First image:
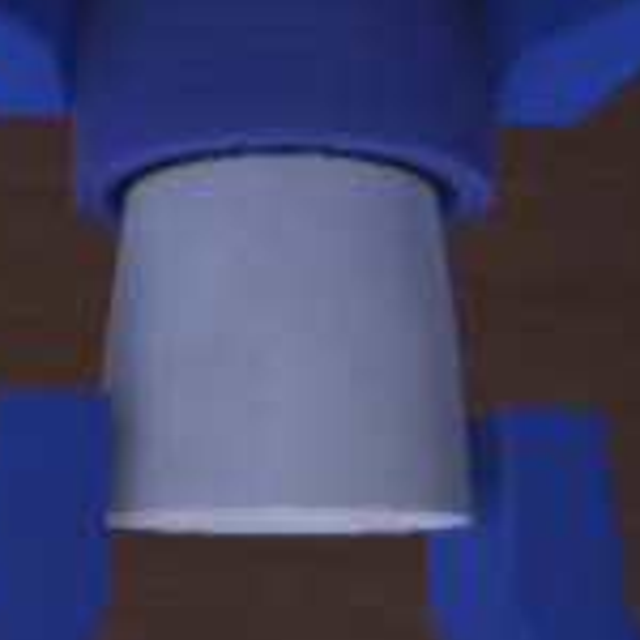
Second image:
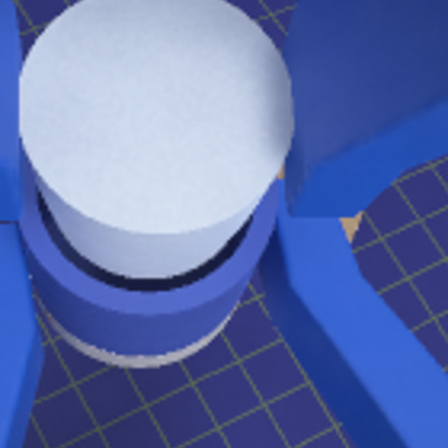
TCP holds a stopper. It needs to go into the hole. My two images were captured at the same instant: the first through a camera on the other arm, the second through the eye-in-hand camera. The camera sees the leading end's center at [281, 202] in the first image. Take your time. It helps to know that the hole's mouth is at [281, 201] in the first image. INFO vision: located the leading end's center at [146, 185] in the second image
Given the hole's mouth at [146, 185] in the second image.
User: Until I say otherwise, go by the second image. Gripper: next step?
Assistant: It's lined up and straight, so push it straight in.
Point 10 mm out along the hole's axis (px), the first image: [281, 322]
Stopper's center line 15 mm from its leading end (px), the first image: [281, 386]
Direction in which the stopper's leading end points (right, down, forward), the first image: [0.01, -0.99, 0.17]
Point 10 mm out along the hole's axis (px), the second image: [150, 157]
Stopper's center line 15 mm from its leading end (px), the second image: [152, 140]
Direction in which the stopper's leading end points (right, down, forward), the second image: [0.01, 0.16, 0.99]
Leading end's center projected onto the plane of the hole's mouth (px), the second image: [146, 185]
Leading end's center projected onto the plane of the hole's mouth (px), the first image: [281, 201]
